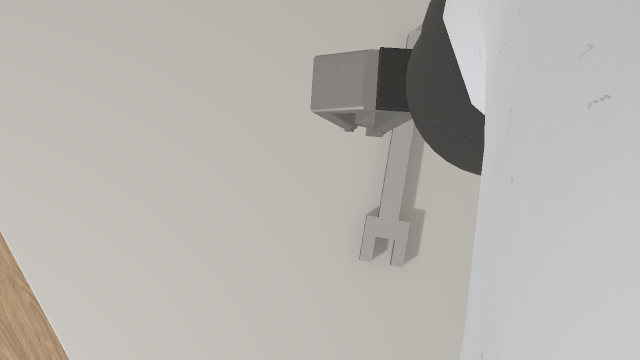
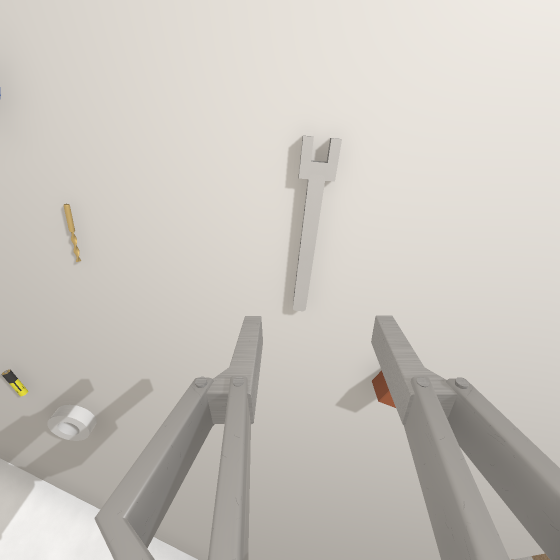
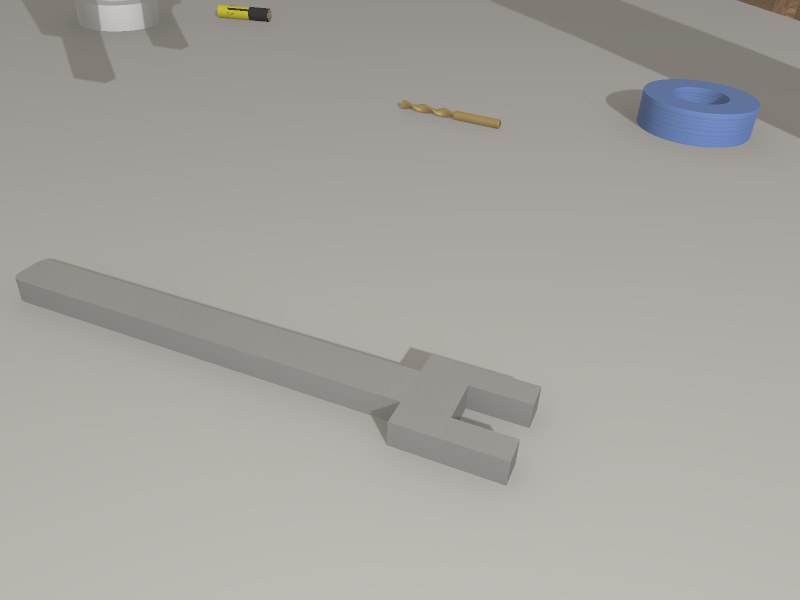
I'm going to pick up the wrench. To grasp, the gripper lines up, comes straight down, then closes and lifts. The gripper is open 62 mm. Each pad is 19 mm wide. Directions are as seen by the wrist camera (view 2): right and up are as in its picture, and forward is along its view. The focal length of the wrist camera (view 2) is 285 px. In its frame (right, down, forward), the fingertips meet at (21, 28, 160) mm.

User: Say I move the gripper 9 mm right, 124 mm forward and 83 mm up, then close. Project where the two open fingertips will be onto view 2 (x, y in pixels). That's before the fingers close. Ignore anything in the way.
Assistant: (278, 225) and (341, 224)

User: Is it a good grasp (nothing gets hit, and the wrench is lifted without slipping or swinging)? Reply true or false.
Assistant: true

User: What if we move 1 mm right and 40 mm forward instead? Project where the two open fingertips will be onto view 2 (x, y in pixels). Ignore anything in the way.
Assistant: (267, 319) and (356, 319)

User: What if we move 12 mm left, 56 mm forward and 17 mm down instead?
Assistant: (251, 339) and (332, 339)
